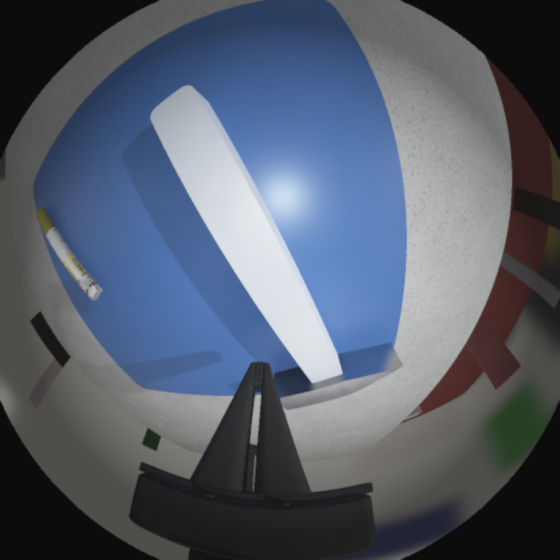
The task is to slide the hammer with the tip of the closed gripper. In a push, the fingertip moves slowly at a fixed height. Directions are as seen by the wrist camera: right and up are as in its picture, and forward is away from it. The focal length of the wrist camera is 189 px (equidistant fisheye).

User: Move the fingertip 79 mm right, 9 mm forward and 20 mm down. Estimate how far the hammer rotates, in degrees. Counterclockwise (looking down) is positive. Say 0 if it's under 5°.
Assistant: -13

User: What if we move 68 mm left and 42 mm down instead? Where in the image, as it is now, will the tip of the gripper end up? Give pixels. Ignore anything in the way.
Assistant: (185, 400)

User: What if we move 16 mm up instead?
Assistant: (260, 346)

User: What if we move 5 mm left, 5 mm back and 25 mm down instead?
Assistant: (254, 397)

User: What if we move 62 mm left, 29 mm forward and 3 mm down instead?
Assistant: (198, 350)

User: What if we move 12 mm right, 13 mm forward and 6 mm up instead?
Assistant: (277, 353)

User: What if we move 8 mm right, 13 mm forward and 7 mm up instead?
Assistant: (272, 351)
